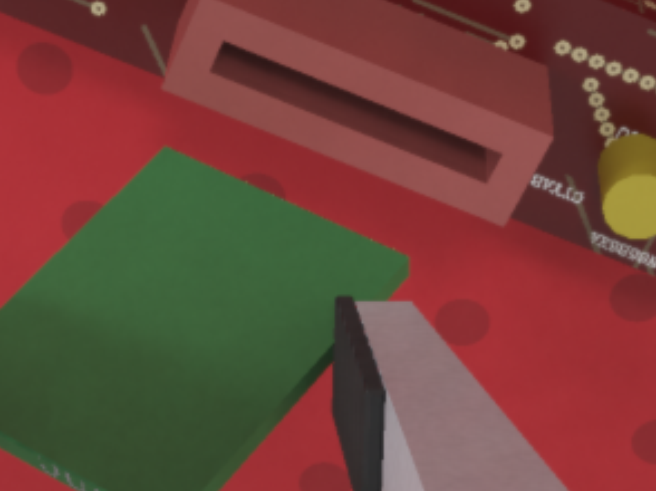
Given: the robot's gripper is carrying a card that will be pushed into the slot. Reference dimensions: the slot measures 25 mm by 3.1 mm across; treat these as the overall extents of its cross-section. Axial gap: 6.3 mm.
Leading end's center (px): [285, 207]
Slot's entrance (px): [356, 112]
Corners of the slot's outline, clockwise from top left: [223, 40], [503, 153], [486, 184], [209, 71]
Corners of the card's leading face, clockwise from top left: [166, 144], [411, 255], [410, 273], [168, 162]
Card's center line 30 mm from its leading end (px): [57, 447]
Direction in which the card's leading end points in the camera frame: [0.61, -0.62, 0.49]
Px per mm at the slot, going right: 12.2
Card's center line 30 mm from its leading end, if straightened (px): [258, 409]
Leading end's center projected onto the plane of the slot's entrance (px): [290, 172]
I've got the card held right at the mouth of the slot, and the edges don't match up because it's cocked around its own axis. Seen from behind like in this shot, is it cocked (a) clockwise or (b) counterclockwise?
b
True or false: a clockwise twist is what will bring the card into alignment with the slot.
True
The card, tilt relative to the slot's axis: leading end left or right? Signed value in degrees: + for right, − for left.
+30
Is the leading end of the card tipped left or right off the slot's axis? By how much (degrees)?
Right, 30°
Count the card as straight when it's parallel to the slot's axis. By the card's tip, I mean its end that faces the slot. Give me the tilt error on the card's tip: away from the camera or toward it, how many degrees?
Toward the camera, 20°
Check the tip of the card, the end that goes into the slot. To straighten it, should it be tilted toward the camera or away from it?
Away from it
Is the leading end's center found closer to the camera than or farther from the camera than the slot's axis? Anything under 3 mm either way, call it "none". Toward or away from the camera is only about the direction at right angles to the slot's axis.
Farther
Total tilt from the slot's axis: 35°
